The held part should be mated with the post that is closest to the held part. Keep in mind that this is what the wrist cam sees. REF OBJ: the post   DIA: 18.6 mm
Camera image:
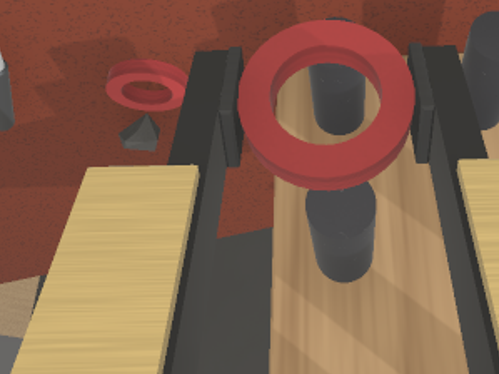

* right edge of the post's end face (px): (376, 200)
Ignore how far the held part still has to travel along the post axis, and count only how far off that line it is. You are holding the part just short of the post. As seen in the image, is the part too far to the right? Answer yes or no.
No
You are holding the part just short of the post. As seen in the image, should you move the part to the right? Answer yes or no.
Yes
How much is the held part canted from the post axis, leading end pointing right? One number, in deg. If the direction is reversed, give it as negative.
0
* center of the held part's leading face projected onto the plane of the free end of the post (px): (335, 206)
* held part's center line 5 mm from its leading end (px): (325, 96)
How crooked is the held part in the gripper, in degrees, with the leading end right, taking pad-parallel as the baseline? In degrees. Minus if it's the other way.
+2
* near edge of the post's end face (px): (343, 239)
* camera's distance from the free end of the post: 17.3 cm
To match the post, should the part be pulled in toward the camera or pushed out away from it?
Pushed out
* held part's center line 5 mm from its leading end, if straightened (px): (325, 96)
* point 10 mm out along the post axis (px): (339, 189)
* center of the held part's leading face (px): (327, 109)
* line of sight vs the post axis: 19 degrees
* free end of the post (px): (340, 203)
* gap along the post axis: 55.2 mm
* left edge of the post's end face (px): (305, 206)
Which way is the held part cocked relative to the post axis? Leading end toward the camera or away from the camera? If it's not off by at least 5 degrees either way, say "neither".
neither
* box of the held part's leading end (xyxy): [243, 38, 412, 190]
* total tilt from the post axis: 0 degrees
